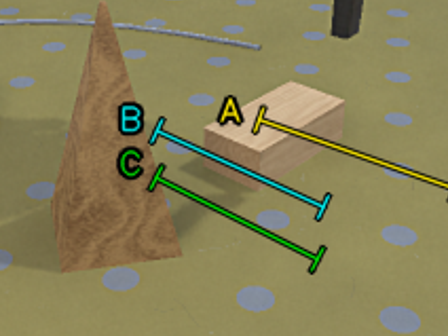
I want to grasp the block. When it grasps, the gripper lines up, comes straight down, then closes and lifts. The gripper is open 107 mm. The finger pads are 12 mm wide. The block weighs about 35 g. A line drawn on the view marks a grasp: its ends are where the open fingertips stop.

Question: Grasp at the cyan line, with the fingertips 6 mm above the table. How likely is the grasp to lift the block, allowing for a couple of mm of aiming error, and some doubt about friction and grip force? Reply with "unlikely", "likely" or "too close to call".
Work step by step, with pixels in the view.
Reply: Open fingertips: [157, 130] and [323, 207]
Way in: clear.
The fingers overlap it by 17 mm from their tips.
Width at the pads: 35 mm
Once gripped, the pads press on it head-on.
Weight: about 35 g
Center of mass: [275, 132], 34 mm horizontally from the middle of where it's gripped
The pads can hold that.
Answer: likely
